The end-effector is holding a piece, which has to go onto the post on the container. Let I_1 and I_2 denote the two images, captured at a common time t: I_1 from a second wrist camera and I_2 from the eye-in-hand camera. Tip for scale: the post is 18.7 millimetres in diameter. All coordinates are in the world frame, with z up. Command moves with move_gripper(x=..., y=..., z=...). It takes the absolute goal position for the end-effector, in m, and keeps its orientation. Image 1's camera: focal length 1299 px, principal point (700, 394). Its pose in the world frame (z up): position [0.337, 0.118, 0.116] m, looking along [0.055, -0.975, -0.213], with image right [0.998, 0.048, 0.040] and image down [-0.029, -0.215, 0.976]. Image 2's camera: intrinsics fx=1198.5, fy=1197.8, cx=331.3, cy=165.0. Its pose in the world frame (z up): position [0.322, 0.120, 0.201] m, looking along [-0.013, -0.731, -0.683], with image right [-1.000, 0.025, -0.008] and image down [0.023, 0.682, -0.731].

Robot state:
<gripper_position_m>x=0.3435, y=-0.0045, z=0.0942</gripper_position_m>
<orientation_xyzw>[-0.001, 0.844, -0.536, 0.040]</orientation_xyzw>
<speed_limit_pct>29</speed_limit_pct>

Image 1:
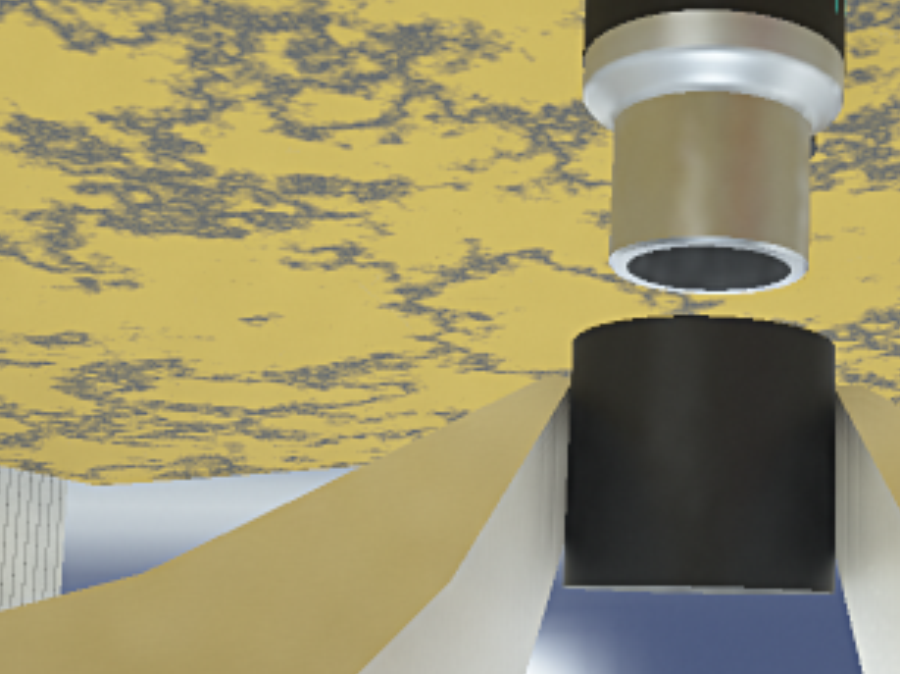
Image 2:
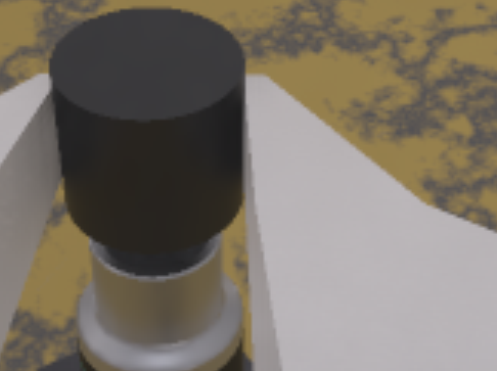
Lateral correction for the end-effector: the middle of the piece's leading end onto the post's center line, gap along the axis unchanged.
move_gripper(x=0.3437, y=-0.0046, z=0.0942)
